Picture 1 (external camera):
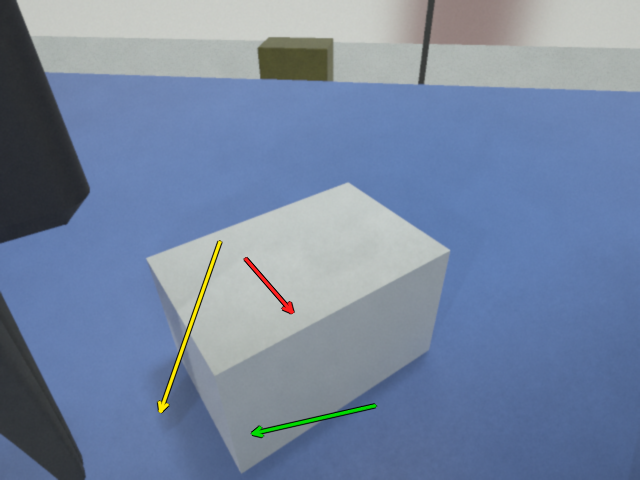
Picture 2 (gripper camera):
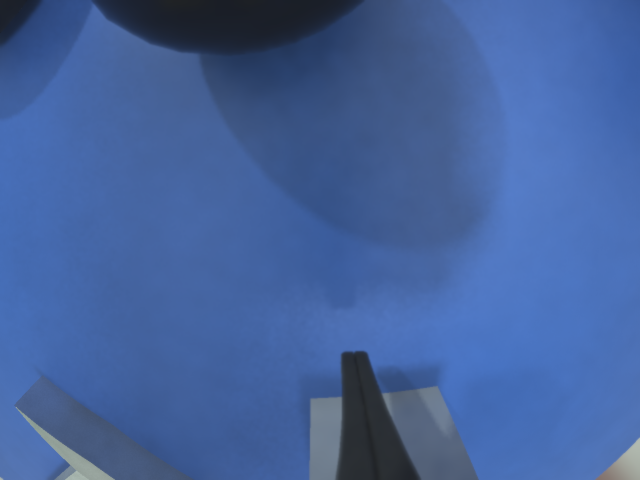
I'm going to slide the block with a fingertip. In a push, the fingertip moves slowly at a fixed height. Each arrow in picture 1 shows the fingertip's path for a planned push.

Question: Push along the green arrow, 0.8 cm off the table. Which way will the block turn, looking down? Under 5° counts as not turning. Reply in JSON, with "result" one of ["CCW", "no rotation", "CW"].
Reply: {"result": "CW"}
